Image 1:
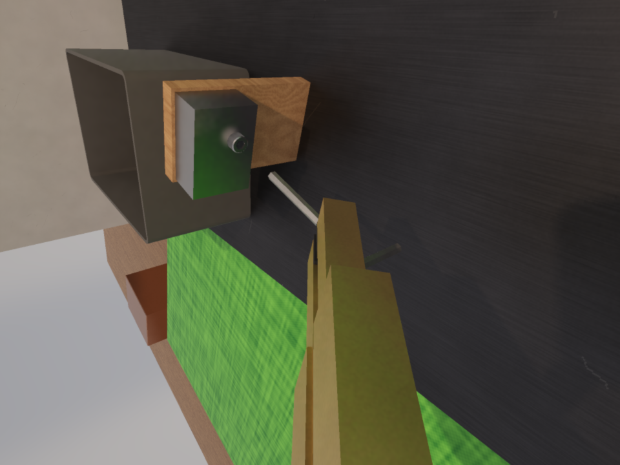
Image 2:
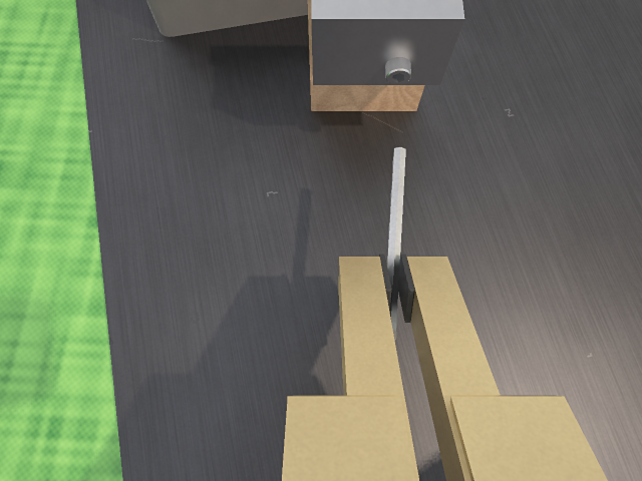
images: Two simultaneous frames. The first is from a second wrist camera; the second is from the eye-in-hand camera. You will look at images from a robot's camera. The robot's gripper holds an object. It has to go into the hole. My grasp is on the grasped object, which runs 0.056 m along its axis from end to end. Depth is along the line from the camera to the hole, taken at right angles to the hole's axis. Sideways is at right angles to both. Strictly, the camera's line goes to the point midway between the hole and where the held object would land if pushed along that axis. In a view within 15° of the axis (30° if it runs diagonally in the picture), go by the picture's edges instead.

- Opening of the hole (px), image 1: (240, 145)
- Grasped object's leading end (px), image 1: (271, 174)
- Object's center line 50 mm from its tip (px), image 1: (353, 256)
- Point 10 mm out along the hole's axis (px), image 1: (252, 155)
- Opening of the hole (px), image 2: (398, 78)
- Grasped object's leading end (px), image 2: (399, 149)
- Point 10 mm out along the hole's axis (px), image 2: (400, 105)
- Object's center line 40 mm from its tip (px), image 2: (392, 282)
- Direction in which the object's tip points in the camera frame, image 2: [0.10, -0.95, 0.28]
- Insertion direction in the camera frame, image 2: [0.00, -0.95, 0.32]
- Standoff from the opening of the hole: 25 mm
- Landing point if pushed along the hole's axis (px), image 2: (395, 78)
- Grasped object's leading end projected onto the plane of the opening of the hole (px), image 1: (240, 147)
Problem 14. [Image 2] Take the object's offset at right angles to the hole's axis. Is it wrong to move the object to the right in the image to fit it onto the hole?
No
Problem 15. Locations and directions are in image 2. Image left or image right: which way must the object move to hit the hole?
Image right
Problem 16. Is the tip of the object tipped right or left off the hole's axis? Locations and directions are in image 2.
Right
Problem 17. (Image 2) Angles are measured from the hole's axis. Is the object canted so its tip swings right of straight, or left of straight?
Right
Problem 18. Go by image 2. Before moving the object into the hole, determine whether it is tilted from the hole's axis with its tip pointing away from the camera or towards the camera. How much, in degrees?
Towards, 1°
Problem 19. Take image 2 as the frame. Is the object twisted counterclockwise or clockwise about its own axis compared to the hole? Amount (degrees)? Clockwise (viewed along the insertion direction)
Can't tell exactly from this view: probably between 24° clockwise and 5° counterclockwise. I'd look again from closer, or from another side.
